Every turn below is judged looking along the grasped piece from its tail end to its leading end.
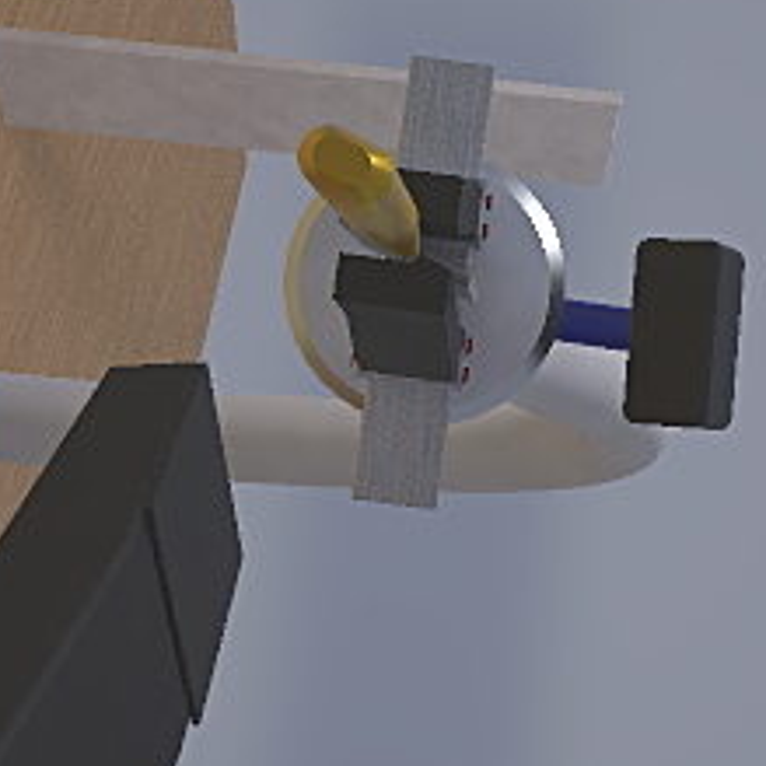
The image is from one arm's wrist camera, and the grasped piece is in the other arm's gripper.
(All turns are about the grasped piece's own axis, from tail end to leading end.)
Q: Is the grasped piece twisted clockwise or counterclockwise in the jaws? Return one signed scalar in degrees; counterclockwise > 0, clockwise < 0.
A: 20
